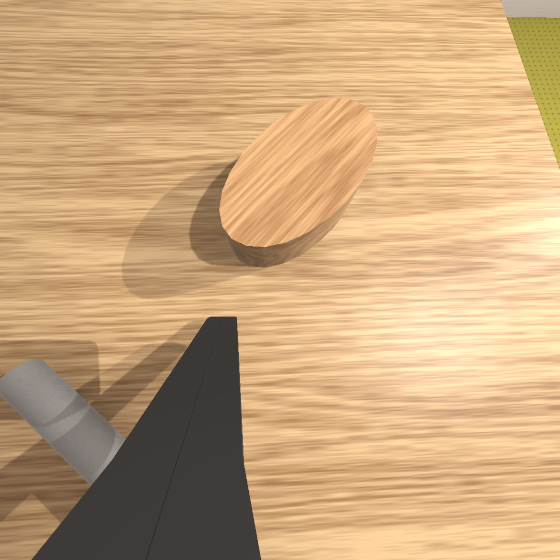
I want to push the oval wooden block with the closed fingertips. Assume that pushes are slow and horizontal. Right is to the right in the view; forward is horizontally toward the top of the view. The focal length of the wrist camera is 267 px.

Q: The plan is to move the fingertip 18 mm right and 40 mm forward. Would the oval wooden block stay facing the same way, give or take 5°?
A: Yes.
